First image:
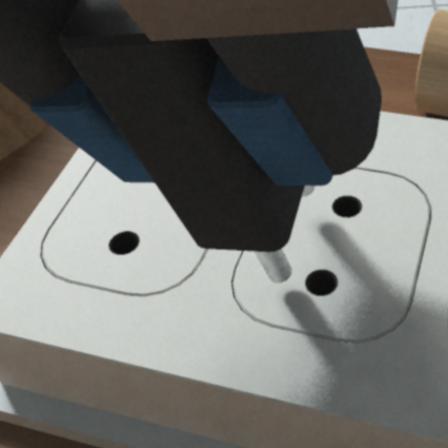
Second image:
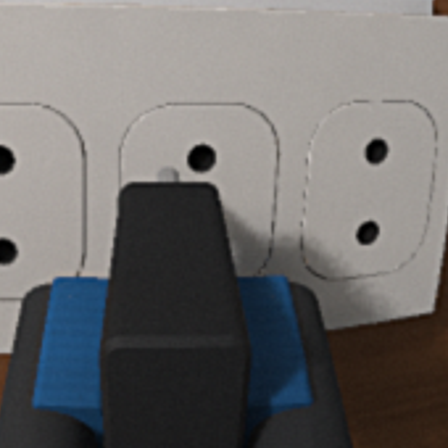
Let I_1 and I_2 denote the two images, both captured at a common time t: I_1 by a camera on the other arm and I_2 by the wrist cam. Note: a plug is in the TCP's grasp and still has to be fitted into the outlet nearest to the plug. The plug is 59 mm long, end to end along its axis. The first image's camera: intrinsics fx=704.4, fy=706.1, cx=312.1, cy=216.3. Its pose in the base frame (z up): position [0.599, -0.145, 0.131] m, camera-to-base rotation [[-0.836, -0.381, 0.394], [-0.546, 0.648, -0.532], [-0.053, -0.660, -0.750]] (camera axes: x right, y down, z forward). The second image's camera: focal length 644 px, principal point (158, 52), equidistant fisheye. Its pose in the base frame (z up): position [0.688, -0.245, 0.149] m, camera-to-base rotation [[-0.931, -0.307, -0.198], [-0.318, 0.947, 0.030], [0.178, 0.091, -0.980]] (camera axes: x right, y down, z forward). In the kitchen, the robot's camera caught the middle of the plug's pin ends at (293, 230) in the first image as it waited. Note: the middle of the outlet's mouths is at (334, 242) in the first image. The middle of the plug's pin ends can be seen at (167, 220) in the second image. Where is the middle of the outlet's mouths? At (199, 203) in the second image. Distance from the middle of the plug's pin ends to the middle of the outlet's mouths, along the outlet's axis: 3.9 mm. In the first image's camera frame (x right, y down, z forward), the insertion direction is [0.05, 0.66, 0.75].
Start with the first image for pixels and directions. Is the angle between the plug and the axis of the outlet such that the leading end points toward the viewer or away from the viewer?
away

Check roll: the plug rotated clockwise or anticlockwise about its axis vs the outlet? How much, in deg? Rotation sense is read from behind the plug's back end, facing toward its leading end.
2° anticlockwise

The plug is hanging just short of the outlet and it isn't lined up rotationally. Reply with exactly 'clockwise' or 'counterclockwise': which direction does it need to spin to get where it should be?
clockwise

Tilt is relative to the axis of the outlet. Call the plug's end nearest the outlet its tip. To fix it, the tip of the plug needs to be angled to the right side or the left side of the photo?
It needs to be angled to the left side.

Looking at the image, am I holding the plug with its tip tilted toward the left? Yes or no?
No

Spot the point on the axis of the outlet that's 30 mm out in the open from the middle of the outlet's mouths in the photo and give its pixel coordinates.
(329, 121)

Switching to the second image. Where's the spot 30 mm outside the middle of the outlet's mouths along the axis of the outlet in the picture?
(244, 261)

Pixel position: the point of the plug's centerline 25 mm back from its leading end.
(169, 290)

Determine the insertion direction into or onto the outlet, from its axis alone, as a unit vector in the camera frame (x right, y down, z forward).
[-0.18, -0.09, 0.98]

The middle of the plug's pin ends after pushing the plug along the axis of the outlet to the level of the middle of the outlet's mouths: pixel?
(163, 213)

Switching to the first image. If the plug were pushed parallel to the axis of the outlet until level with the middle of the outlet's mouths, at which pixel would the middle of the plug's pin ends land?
(295, 243)

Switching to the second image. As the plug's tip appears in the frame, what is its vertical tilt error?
Tip tilted up

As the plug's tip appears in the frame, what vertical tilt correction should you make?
Tip tilted down

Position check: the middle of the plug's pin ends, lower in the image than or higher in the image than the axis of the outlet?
lower
